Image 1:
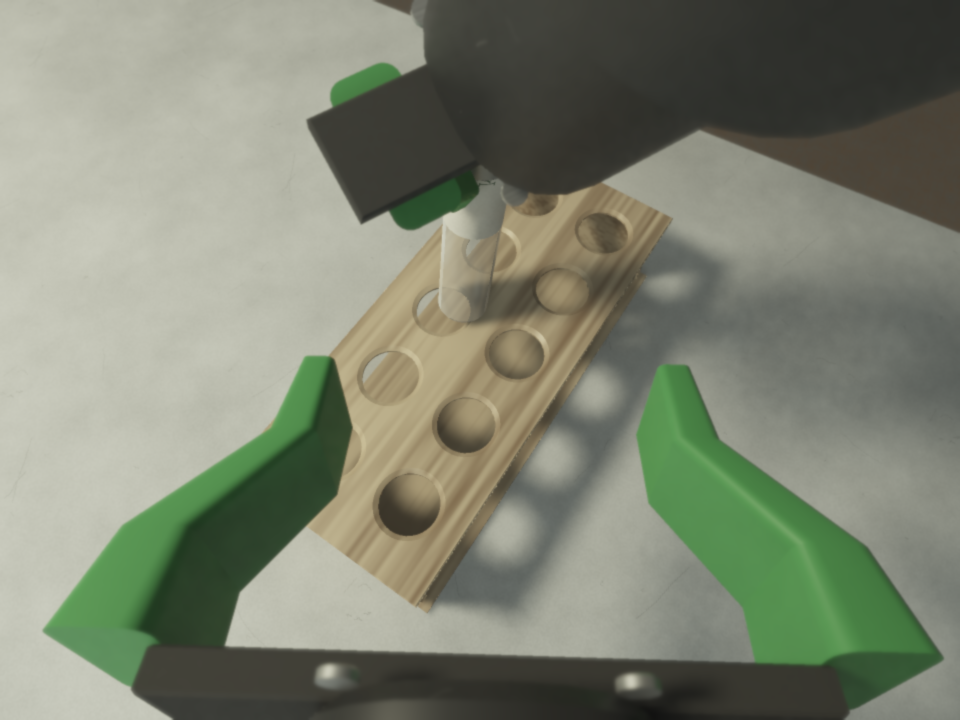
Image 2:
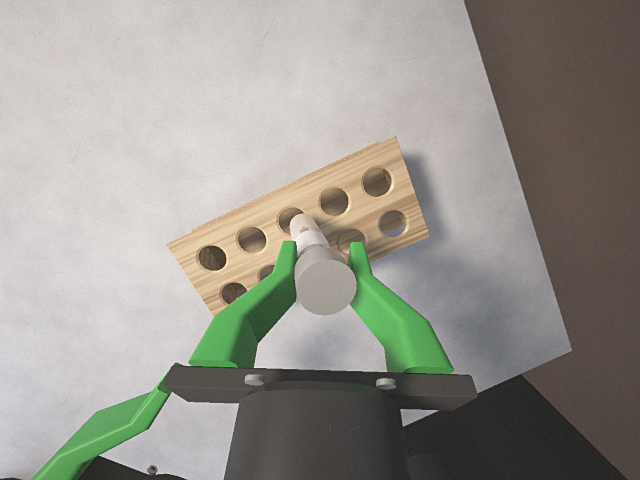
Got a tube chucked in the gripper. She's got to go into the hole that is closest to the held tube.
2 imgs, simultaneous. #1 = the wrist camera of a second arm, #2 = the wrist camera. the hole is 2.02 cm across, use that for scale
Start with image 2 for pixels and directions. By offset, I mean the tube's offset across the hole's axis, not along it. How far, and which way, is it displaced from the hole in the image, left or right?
7 mm right

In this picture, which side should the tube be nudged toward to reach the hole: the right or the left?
It should be nudged toward the left.

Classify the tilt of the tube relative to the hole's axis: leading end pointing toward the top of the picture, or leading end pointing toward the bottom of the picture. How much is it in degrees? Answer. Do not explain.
Up, 0.1 degrees

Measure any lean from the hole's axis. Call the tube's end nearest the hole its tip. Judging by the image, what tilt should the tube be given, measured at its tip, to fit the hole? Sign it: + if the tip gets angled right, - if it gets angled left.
6.0°

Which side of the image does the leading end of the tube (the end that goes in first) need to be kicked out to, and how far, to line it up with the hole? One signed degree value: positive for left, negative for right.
-6.0°

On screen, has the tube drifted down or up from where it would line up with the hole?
Down

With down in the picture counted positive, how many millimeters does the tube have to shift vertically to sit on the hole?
-3 mm
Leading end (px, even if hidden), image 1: [462, 302]
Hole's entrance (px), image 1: [443, 308]
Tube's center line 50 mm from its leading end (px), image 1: [474, 210]
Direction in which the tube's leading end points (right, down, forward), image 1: [-0.10, 0.47, 0.88]
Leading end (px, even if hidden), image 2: [302, 226]
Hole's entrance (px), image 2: [292, 221]
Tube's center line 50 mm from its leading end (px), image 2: [311, 248]
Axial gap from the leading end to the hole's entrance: 2 mm
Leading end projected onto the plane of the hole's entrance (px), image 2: [302, 225]
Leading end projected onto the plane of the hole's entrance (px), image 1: [463, 305]

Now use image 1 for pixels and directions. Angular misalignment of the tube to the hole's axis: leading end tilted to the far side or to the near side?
Near side

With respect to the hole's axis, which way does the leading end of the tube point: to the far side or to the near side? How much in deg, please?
Near side, 2.7 degrees
